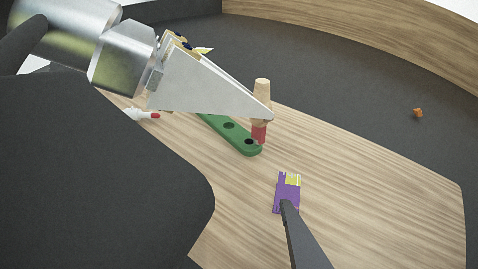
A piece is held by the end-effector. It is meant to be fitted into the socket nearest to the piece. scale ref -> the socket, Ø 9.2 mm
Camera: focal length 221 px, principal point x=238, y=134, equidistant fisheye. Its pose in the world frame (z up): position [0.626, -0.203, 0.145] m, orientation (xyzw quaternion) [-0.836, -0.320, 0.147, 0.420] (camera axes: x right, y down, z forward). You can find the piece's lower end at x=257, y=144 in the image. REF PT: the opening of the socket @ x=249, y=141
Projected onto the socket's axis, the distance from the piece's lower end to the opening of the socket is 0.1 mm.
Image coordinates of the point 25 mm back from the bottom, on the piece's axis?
x=259, y=123

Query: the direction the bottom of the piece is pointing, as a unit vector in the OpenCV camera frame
[-0.02, 0.80, 0.60]

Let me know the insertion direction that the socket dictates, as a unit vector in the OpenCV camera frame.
[-0.02, 0.80, 0.60]

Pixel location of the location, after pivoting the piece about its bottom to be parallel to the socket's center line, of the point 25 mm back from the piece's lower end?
x=259, y=123

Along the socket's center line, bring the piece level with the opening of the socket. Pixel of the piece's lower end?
x=257, y=144

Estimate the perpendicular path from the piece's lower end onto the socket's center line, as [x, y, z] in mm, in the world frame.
[-9.2, -1.5, 0.0]

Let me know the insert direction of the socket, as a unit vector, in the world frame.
[0.00, 0.00, -1.00]

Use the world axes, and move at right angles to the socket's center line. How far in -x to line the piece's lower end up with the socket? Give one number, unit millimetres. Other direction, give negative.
9.2

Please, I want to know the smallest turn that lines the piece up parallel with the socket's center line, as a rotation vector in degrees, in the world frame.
[0, 0, 0]

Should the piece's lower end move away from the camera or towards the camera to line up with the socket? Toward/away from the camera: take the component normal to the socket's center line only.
Away

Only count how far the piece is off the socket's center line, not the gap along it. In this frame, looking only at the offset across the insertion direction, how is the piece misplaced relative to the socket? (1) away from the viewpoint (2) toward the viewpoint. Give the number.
2

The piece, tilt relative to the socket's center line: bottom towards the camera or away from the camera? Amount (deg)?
0 degrees
